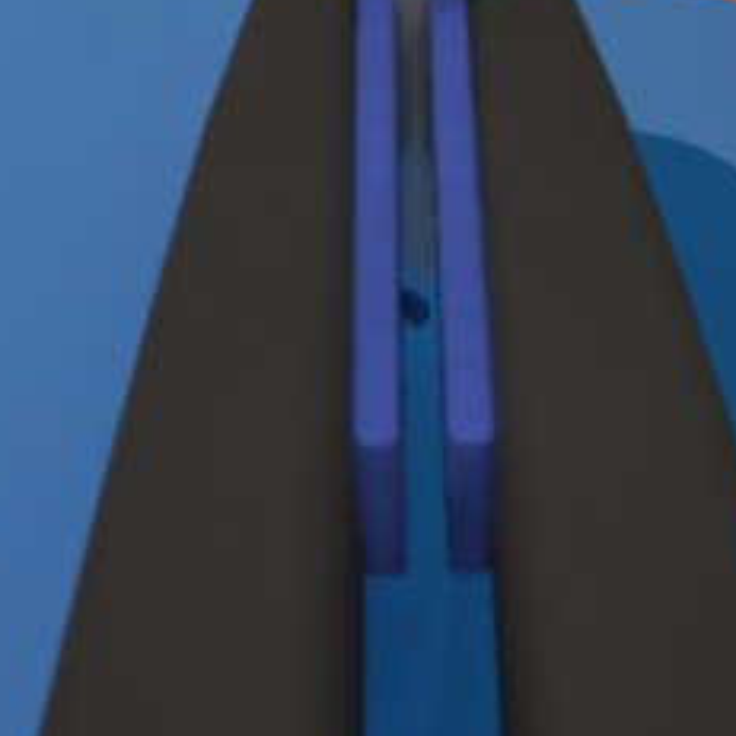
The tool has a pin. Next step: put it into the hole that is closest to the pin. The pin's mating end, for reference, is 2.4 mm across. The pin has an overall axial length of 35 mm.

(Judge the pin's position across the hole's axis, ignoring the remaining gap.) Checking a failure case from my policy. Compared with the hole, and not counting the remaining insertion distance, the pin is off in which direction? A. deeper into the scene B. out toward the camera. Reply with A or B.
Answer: B

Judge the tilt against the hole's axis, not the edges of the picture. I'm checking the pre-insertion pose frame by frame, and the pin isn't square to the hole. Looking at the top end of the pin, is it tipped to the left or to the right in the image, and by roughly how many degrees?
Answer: To the left, about 15.4°
